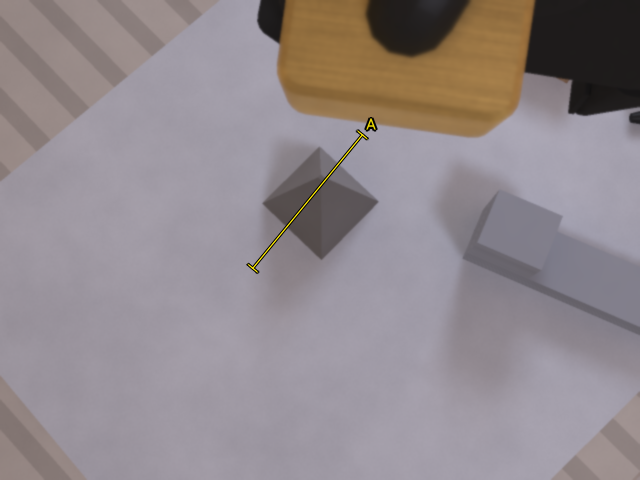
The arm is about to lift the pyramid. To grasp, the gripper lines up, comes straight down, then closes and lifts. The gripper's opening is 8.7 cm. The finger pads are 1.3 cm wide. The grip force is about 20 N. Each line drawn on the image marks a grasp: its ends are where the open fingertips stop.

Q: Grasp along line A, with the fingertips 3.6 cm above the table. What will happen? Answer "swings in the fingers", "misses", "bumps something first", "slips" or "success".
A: success

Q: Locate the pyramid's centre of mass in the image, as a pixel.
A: [320, 196]
